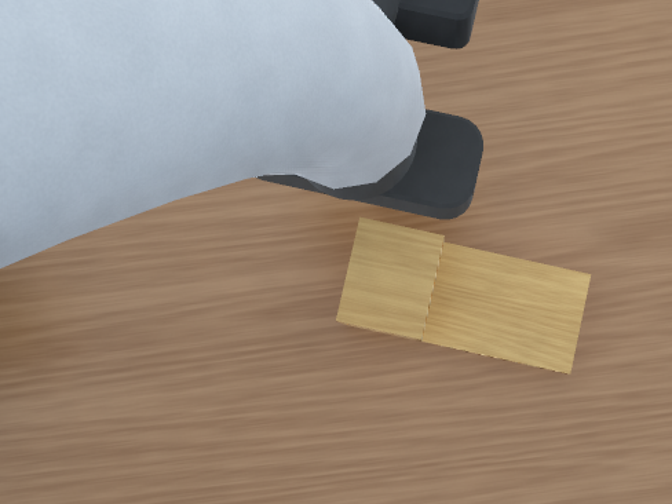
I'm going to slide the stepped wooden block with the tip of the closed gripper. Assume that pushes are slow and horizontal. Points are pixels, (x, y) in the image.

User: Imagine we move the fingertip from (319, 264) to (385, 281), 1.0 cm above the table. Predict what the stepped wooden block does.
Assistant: It slides along with almost no turn.

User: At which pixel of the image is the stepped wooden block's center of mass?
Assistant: (438, 292)
